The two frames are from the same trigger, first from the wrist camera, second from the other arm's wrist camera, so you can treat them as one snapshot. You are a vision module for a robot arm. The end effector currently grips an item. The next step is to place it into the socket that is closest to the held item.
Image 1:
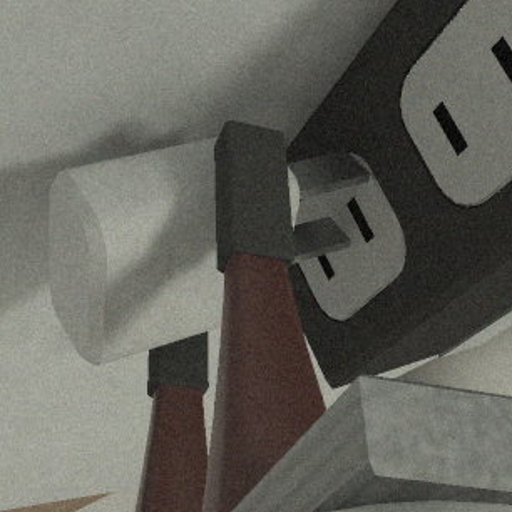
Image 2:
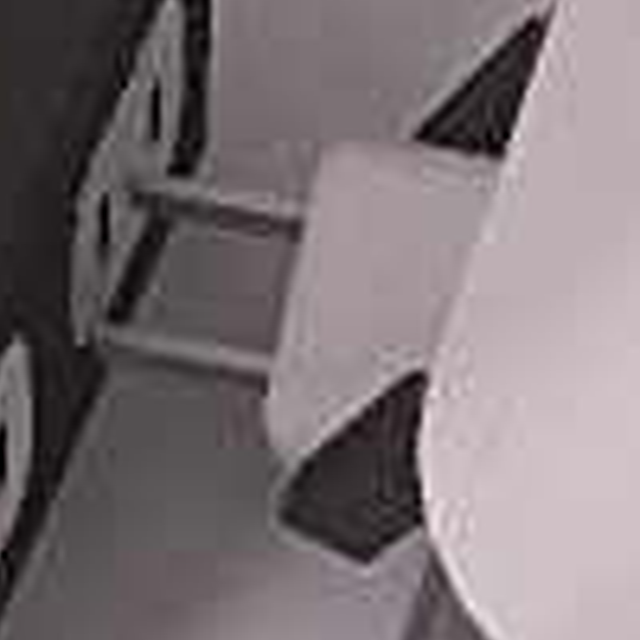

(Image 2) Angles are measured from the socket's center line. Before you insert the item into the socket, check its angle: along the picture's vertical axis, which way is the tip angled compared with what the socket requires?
Down
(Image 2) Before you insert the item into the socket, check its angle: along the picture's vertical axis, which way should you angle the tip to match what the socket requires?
Up
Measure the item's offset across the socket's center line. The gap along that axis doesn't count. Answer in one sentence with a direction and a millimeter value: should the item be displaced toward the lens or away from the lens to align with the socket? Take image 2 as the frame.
It should be displaced 1.6 mm away from the lens.
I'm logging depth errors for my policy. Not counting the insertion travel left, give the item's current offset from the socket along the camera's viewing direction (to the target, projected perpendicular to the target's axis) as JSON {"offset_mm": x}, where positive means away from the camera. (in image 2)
{"offset_mm": -1.6}
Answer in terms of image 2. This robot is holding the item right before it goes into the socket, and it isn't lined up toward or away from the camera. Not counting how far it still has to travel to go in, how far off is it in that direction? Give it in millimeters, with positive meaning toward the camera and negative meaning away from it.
+1.6 mm
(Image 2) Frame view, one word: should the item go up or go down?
up
